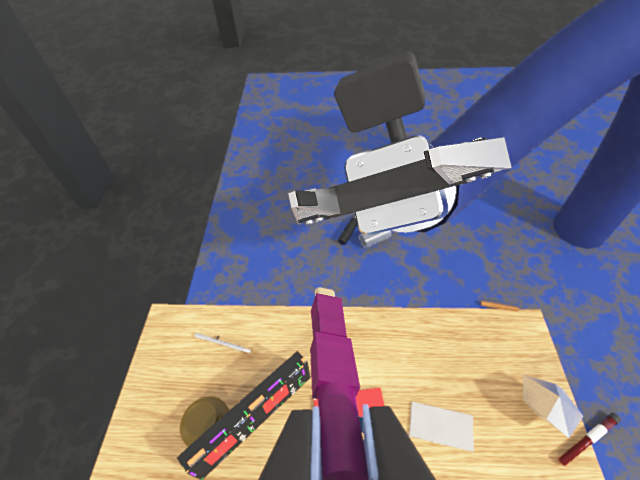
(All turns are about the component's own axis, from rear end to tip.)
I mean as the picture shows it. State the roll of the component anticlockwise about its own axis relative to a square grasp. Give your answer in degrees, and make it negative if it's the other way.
-19
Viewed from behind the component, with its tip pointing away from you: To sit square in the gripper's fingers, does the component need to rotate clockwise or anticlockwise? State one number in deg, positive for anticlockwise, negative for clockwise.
19
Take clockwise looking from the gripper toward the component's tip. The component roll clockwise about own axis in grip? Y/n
Yes
